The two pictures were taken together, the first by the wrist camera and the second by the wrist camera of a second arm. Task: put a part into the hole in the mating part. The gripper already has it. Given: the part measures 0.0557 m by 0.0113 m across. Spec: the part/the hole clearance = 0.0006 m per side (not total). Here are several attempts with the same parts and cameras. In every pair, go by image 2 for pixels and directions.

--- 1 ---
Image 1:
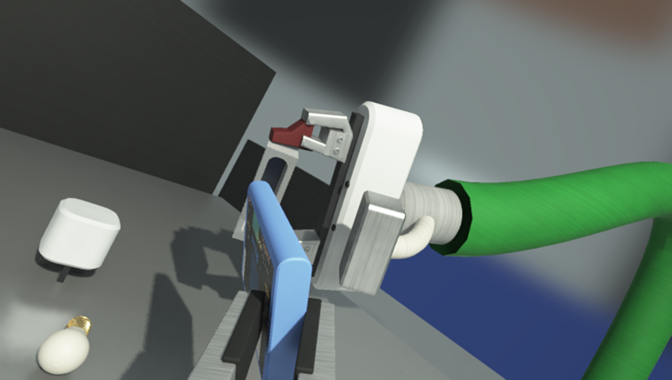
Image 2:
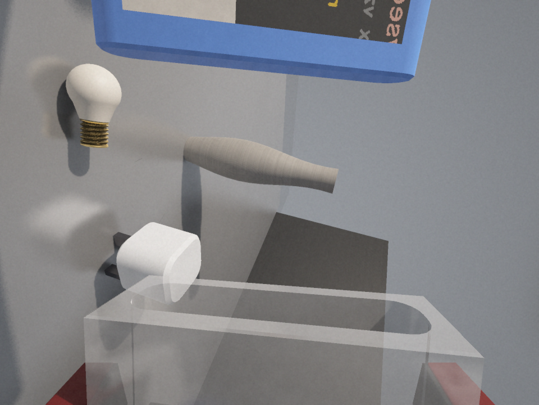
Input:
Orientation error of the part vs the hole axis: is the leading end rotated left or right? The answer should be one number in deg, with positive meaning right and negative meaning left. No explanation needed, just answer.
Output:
-3

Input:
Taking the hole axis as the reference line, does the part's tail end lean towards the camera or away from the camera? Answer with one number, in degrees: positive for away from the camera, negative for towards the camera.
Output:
-12

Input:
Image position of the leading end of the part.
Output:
(266, 68)

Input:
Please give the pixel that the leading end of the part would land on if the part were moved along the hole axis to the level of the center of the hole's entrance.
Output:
(260, 303)

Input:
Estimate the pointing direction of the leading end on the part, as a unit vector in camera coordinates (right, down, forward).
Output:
[-0.07, 0.95, 0.31]

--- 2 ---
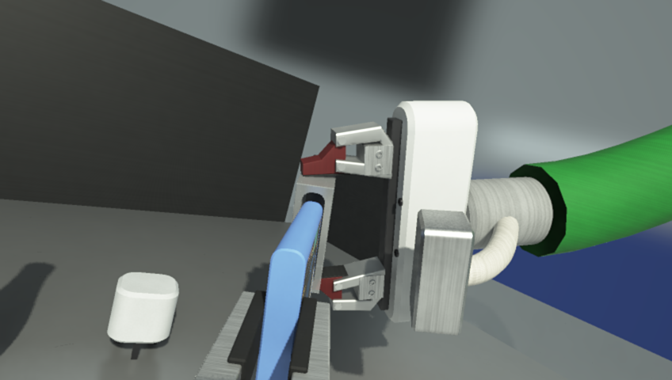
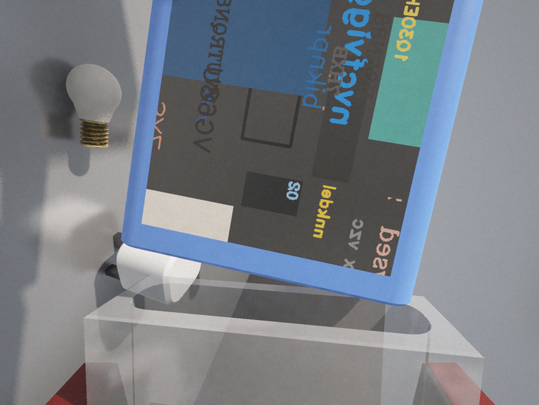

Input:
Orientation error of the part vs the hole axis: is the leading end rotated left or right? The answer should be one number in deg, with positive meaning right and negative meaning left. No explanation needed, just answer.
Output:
-9

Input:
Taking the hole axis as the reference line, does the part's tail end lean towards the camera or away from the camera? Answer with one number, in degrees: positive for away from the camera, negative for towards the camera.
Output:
0

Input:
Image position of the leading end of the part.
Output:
(259, 266)

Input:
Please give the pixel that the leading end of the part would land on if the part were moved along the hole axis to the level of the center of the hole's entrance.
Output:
(258, 303)

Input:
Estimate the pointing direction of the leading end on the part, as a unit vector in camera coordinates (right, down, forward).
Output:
[-0.18, 0.98, 0.10]

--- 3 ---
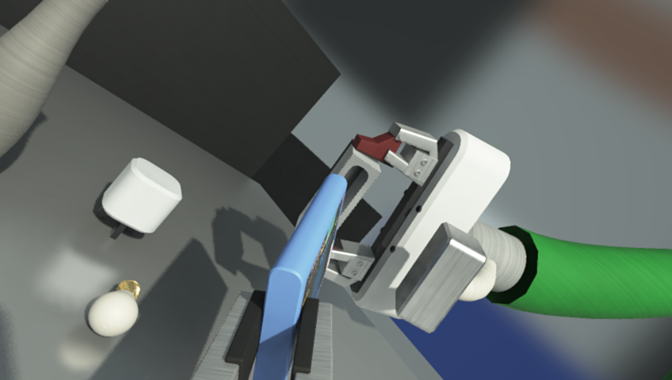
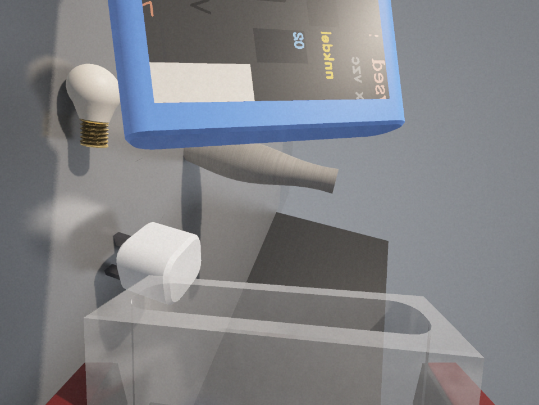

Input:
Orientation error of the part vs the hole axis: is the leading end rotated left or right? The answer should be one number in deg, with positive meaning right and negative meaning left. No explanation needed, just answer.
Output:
+9

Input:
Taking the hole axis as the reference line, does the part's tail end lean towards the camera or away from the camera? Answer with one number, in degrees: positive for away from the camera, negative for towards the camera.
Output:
+5

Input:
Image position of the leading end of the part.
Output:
(280, 136)

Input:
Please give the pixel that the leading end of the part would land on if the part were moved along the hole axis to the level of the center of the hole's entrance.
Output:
(274, 296)

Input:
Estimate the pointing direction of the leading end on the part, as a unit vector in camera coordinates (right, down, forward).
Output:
[0.12, 0.99, 0.01]

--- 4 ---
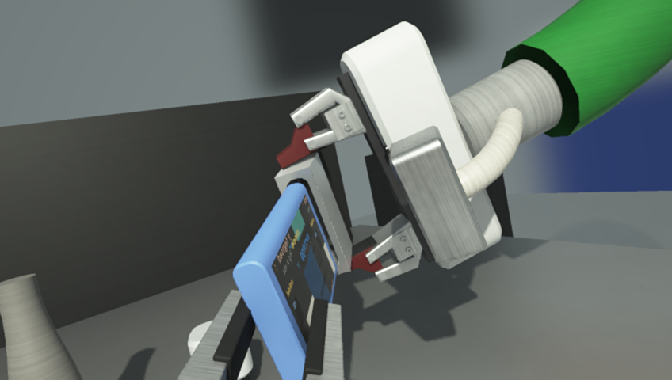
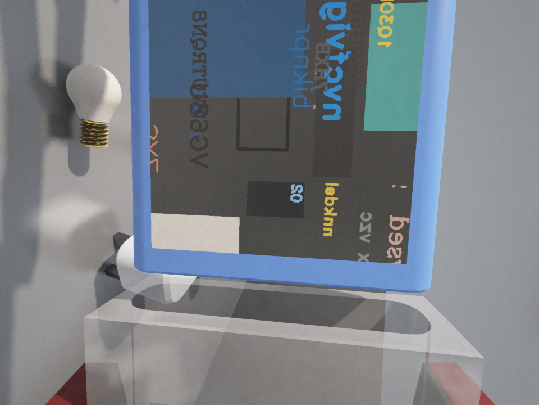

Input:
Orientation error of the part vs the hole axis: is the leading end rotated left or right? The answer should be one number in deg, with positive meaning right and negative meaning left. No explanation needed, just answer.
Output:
0

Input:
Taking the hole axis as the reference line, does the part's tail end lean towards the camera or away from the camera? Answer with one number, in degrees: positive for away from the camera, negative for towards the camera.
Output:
0

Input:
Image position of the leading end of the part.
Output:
(274, 272)

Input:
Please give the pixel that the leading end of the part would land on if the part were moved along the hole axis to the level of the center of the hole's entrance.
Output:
(273, 304)

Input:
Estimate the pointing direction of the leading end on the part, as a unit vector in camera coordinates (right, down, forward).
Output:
[-0.03, 0.99, 0.10]

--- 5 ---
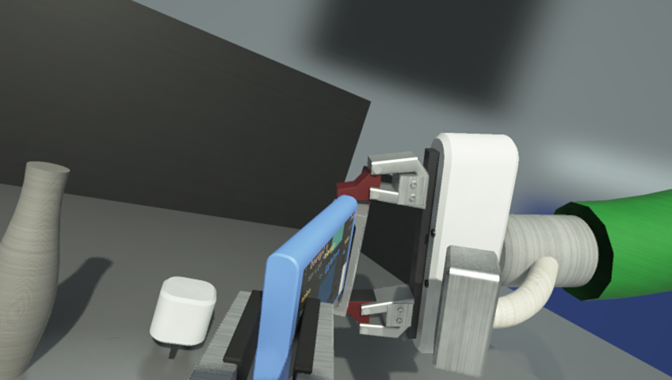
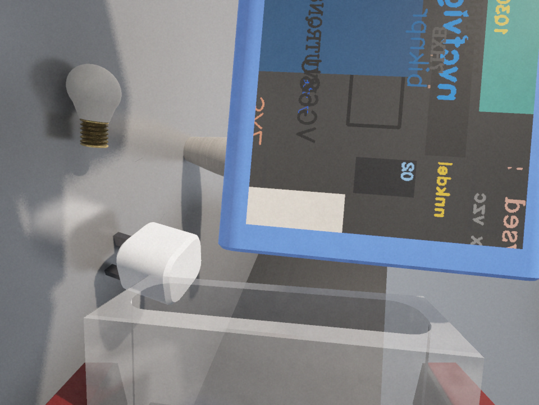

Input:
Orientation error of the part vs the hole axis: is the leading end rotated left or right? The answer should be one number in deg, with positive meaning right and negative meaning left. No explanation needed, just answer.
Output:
-2

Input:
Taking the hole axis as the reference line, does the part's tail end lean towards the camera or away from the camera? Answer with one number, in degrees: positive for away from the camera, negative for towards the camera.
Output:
+6

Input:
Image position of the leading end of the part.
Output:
(366, 259)

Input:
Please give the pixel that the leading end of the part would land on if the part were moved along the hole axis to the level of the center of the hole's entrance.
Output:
(363, 312)

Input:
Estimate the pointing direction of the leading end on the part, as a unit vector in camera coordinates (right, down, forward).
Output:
[-0.08, 1.00, 0.00]
